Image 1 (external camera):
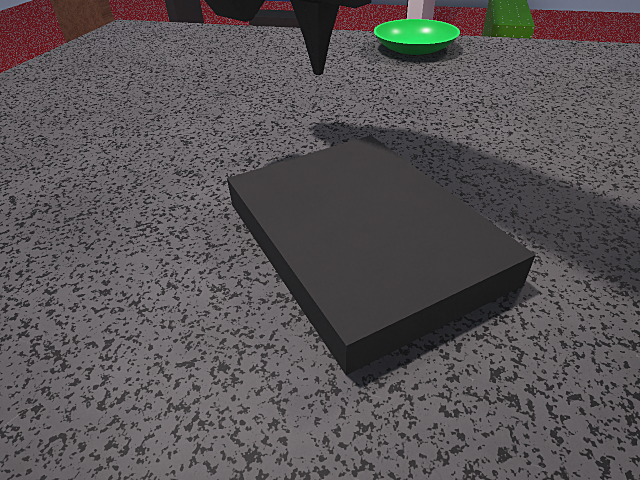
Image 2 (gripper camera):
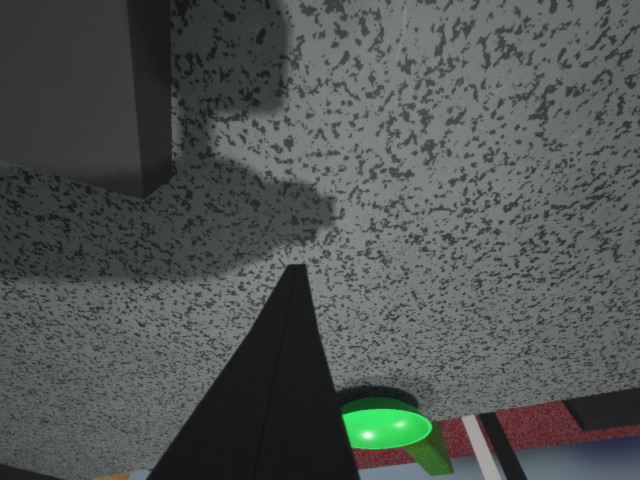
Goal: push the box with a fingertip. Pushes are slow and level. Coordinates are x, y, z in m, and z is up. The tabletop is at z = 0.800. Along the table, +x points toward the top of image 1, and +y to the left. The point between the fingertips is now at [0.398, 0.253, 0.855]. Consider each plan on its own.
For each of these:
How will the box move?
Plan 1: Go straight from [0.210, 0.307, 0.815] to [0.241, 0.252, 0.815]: It slides, and turns clockwise by about 5° (seen from above).
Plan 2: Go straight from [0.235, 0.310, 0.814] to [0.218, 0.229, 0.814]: It slides, and turns counterclockwise by about 20° (seen from above).
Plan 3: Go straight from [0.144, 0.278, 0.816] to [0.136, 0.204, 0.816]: It slides, and turns counterclockwise by about 15° (seen from above).
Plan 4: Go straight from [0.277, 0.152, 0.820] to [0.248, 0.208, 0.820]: It slides along with almost no turn.
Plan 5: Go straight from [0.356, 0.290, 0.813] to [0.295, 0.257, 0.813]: It slides along with almost no turn.
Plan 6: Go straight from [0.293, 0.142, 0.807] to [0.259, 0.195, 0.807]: It slides along with almost no turn.
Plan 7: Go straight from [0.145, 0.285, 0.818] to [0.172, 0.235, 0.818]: It slides, and turns counterclockwise by about 10° (seen from above).
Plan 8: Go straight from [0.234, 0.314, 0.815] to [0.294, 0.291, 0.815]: It slides, and turns clockwise by about 20° (seen from above).
